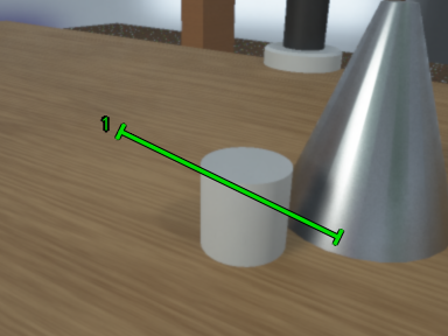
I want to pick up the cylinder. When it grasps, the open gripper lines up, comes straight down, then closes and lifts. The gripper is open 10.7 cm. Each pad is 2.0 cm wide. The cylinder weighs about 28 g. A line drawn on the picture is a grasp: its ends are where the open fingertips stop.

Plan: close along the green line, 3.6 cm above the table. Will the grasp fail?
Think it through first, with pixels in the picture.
Open fingertips: (120, 131) and (338, 237)
Way in: clear.
Between the pads: nothing. They close 0.2 cm short of it.
Answer: Yes.
